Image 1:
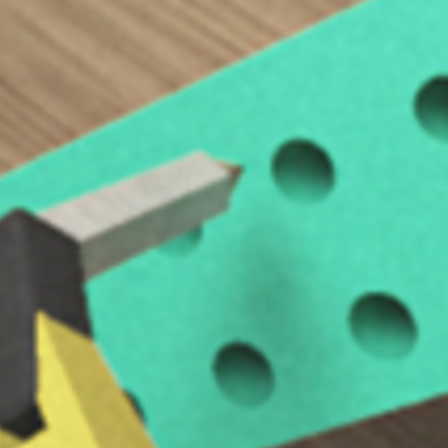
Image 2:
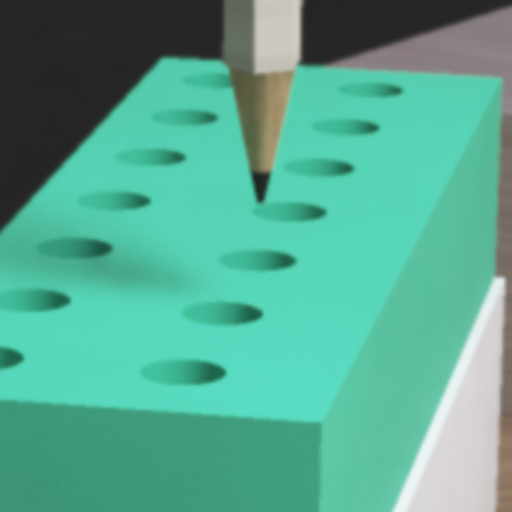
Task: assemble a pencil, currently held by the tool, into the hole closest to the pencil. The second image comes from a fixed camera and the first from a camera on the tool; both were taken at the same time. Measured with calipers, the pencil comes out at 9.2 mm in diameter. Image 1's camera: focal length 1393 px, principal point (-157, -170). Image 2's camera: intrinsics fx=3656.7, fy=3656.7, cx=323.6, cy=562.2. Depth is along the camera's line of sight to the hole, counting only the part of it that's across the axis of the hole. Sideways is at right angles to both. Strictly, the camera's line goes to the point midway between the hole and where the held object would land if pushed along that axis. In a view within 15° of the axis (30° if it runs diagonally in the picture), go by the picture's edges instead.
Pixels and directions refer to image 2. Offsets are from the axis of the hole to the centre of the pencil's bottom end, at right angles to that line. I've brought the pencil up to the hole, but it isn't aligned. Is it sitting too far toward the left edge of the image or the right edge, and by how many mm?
The right edge, 4.2 mm

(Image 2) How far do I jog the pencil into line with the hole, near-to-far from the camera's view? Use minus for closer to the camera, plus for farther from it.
-2.3 mm

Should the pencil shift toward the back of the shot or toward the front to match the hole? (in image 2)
Toward the front

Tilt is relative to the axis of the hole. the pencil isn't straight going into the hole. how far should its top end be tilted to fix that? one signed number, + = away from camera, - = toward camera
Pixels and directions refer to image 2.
+3°

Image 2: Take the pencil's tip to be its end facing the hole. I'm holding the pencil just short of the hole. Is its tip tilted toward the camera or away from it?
Away from the camera.

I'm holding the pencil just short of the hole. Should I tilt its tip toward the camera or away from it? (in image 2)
Toward the camera.
